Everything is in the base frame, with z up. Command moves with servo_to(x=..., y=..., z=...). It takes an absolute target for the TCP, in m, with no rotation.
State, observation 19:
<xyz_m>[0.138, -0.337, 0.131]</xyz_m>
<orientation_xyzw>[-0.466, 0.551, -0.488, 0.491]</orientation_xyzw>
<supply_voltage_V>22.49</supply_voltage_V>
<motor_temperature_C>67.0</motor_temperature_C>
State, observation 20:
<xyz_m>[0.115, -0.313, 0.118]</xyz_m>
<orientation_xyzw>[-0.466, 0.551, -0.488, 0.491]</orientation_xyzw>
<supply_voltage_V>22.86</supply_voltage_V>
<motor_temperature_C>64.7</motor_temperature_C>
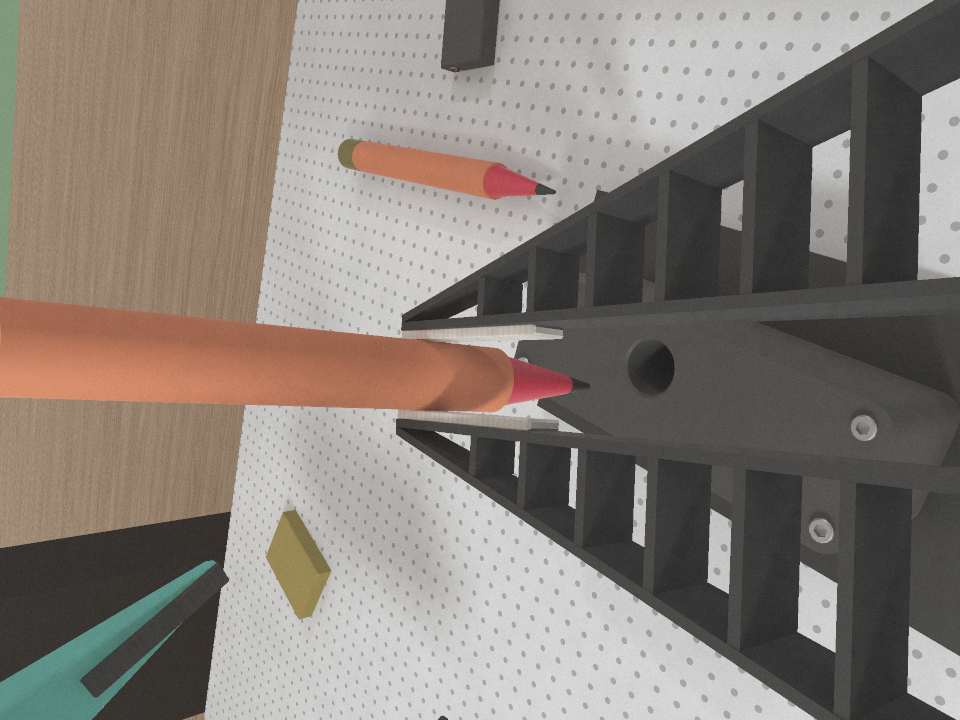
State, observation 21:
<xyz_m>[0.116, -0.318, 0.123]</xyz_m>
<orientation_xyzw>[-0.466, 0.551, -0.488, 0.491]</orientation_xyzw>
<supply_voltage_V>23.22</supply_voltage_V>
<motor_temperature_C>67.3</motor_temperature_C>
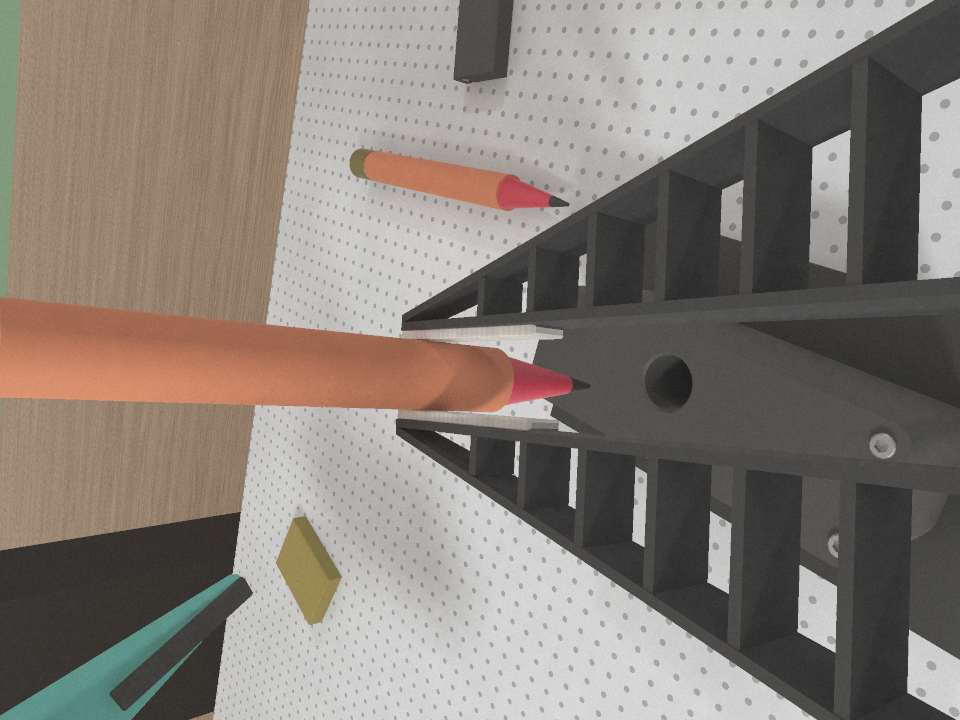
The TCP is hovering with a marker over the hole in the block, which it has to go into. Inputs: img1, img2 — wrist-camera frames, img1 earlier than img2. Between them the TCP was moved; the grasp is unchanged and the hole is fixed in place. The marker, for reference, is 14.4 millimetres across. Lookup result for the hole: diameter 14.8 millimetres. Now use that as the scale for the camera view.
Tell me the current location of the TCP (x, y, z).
[0.116, -0.318, 0.123]
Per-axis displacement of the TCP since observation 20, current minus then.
[0.001, -0.005, 0.005]
